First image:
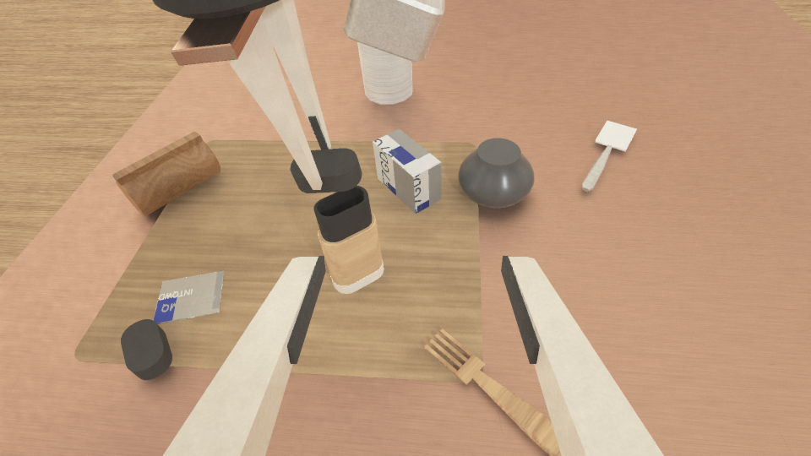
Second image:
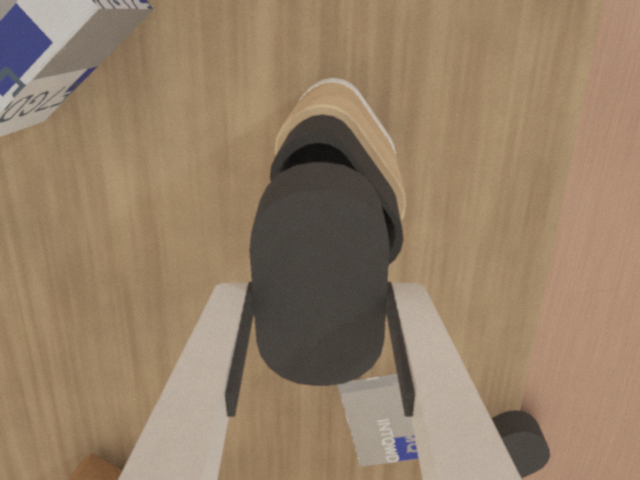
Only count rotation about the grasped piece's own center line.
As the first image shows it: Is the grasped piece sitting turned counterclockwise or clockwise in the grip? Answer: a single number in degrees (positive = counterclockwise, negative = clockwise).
0

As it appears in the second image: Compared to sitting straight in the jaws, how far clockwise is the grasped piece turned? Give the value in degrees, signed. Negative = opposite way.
0
